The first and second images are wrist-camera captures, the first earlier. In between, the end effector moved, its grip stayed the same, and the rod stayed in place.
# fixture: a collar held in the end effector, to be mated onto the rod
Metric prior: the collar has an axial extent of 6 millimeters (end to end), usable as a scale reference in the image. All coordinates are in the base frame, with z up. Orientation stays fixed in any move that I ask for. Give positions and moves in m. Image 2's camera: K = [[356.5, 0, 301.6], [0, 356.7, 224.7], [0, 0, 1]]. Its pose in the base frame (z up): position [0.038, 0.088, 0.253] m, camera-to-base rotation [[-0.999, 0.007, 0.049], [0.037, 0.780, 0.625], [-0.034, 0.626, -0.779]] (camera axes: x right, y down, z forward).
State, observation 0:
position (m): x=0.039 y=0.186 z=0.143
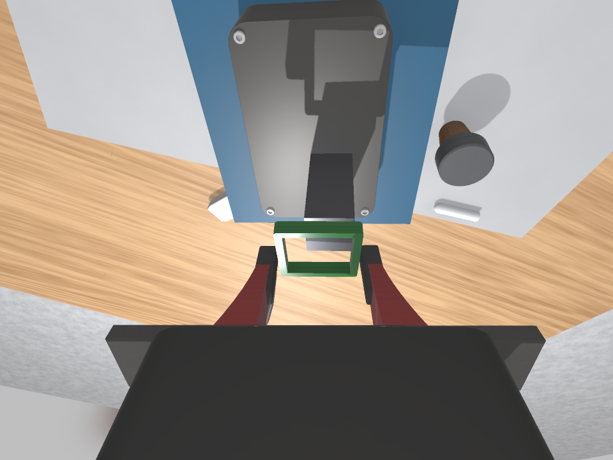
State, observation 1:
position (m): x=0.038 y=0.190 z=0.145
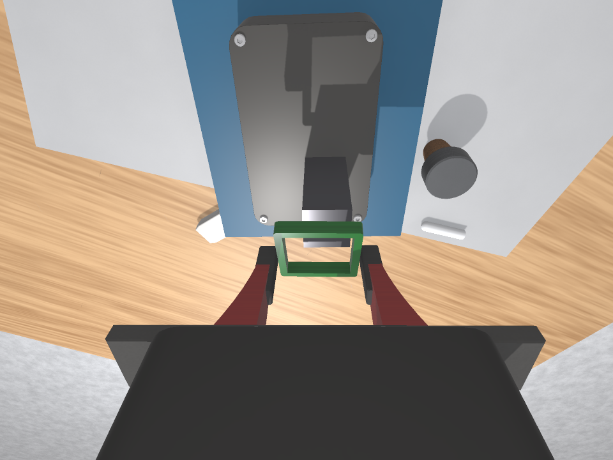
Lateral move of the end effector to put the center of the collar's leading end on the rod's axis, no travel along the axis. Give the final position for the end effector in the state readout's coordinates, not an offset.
x=0.034 y=0.192 z=0.145
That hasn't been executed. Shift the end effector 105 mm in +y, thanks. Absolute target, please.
x=0.038 y=0.295 z=0.145
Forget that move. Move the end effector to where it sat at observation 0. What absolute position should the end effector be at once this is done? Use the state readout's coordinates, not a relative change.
x=0.039 y=0.186 z=0.143
